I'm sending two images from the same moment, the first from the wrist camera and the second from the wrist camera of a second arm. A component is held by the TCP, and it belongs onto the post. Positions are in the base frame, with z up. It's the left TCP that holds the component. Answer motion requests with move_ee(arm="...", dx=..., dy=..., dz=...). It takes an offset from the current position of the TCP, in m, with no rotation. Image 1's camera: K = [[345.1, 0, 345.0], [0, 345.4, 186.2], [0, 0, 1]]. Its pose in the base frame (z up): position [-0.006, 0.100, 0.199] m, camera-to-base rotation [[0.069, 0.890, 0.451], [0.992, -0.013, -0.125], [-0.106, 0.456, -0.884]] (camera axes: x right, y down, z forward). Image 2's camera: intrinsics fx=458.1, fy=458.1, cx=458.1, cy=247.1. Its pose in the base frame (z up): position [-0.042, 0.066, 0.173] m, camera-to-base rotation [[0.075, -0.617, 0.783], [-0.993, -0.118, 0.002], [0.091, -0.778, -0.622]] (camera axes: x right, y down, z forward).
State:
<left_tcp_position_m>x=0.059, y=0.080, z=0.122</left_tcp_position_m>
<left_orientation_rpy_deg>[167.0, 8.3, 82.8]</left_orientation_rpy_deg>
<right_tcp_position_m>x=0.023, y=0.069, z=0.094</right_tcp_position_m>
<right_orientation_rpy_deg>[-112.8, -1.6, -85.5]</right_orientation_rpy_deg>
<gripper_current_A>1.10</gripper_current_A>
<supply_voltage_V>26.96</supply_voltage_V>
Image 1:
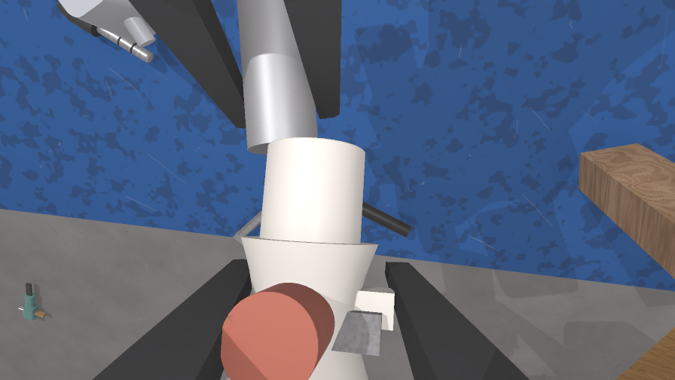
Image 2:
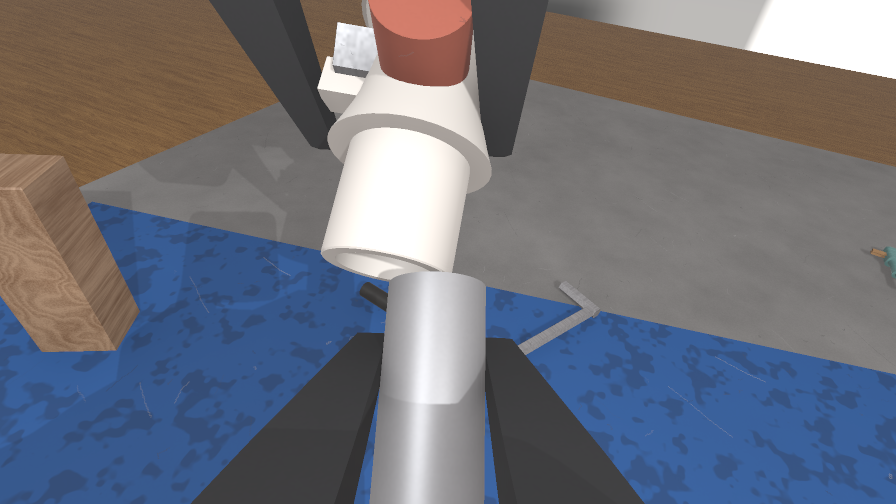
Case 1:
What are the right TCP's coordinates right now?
x=0.023, y=0.069, z=0.094
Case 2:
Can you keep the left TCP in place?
move_ee(arm="left", dx=0.000, dy=0.000, dz=0.000)
